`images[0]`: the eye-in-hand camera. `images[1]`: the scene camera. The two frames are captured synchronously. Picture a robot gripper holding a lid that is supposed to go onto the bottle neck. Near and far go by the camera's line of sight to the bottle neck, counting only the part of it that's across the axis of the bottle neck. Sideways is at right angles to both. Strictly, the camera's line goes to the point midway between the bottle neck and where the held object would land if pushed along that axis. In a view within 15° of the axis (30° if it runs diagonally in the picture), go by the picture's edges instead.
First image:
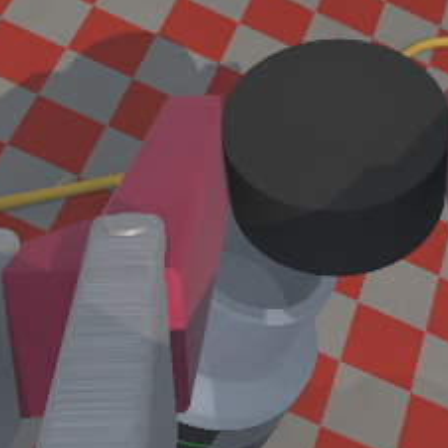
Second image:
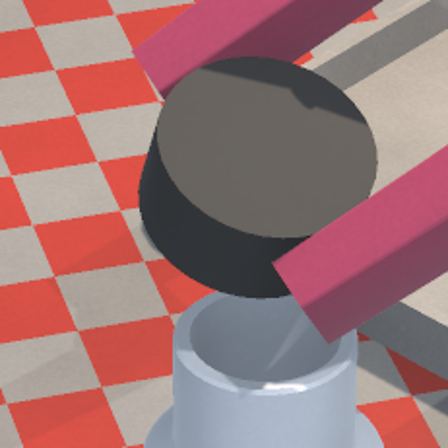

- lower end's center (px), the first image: [337, 189]
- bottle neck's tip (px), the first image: [258, 248]
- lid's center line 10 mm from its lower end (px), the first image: [336, 141]
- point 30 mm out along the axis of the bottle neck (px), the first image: [330, 118]
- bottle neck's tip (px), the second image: [265, 335]
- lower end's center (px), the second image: [245, 208]
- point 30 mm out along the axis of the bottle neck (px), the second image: [267, 150]
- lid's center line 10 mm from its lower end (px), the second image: [261, 164]
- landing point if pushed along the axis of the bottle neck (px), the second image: [244, 312]
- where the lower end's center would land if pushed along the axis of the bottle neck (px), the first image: [295, 258]

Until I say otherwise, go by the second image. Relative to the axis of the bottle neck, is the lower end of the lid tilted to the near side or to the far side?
far side

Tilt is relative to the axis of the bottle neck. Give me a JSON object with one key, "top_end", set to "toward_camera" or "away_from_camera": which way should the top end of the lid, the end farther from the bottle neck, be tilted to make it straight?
{"top_end": "away_from_camera"}

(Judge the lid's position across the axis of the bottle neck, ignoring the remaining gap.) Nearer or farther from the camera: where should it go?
nearer

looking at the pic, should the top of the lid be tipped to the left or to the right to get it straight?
left

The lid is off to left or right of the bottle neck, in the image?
Left

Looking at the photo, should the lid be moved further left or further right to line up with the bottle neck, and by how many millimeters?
Further right, 3 mm

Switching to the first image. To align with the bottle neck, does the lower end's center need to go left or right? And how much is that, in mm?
left, 5 mm

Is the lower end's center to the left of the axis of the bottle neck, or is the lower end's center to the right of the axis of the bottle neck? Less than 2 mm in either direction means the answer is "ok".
right
